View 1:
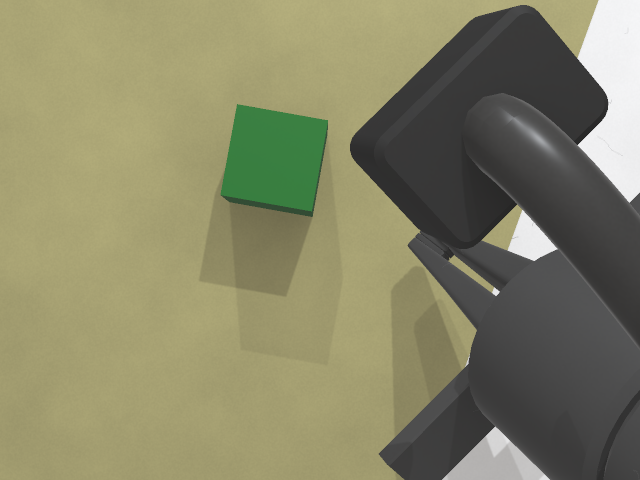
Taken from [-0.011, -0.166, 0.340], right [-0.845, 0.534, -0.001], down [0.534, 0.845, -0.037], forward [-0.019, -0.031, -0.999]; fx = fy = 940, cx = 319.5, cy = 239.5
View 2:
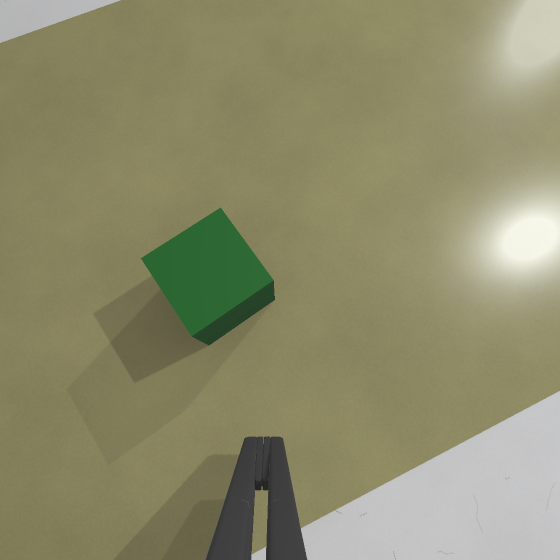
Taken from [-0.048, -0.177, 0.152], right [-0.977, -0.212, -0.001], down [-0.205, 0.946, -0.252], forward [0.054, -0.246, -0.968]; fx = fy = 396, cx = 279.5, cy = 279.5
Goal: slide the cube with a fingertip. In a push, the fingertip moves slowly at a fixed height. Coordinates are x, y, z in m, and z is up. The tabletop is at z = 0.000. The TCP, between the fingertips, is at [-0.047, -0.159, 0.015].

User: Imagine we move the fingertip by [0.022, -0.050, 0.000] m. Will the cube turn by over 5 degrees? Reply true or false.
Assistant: true

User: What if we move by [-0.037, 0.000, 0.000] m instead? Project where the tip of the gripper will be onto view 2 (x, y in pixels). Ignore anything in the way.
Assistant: [377, 467]

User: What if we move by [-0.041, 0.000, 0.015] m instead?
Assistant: [403, 481]

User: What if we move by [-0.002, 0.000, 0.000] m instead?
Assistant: [269, 442]
